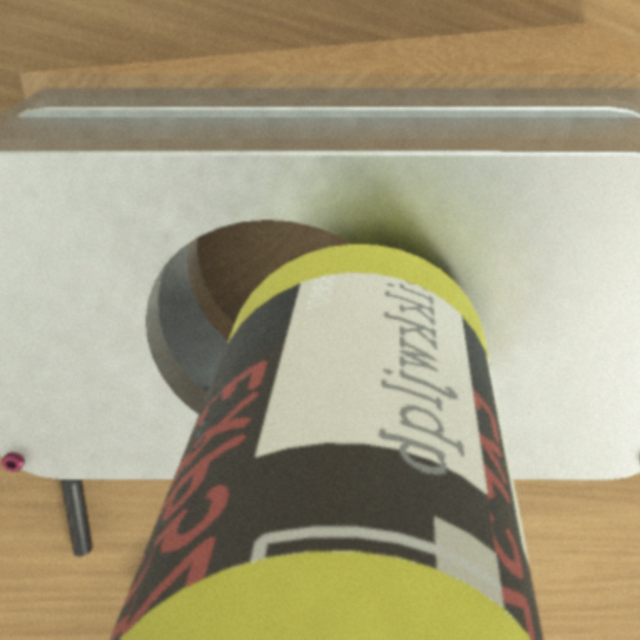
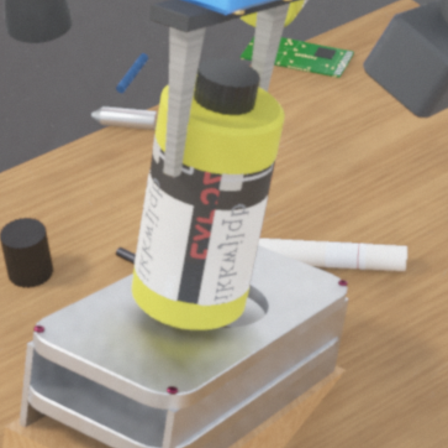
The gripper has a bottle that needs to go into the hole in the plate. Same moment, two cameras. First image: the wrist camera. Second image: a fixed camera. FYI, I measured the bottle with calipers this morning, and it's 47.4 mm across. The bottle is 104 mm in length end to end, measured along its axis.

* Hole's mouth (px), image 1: (280, 339)
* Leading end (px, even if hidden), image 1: (360, 356)
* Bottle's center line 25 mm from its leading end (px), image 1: (352, 441)
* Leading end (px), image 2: (188, 298)
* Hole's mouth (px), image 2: (208, 298)
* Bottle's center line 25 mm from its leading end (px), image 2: (197, 247)
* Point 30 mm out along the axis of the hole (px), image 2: (218, 234)
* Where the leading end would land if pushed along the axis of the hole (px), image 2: (186, 310)
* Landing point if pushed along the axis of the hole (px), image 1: (363, 339)
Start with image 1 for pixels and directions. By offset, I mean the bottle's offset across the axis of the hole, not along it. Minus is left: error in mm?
15.4 mm
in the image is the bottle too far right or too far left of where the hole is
too far right
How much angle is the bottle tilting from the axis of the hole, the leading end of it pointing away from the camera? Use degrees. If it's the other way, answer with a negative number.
+6
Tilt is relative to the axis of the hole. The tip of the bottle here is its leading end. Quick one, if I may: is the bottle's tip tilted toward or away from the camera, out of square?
Away
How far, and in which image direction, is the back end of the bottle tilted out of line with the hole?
3° to the right
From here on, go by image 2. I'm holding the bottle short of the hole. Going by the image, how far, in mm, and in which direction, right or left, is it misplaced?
8.3 mm, left
